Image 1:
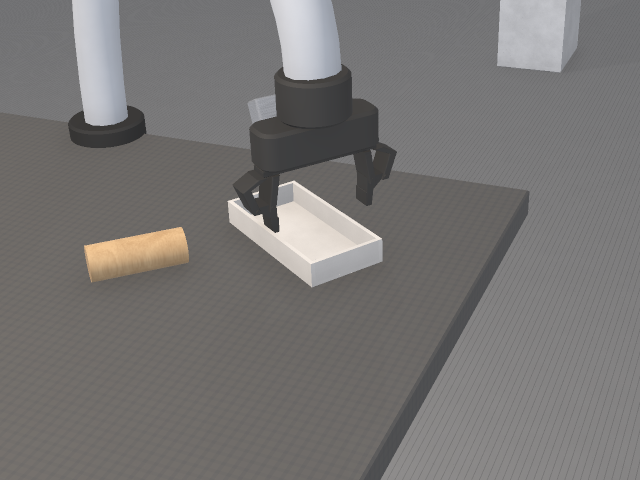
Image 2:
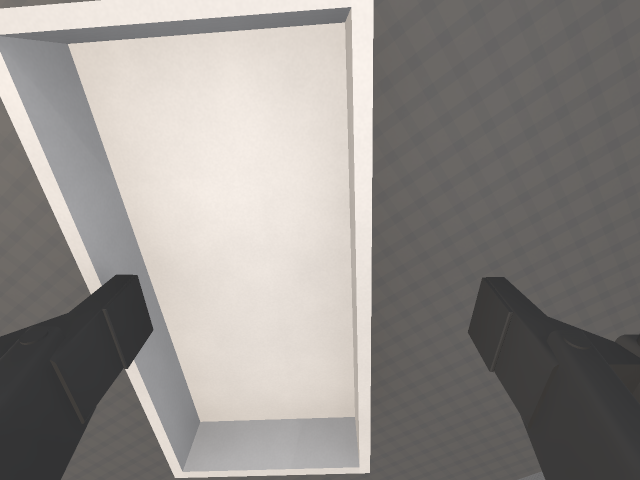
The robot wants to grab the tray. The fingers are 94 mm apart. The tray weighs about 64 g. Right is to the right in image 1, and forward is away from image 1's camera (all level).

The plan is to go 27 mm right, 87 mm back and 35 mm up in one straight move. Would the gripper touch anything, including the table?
Yes
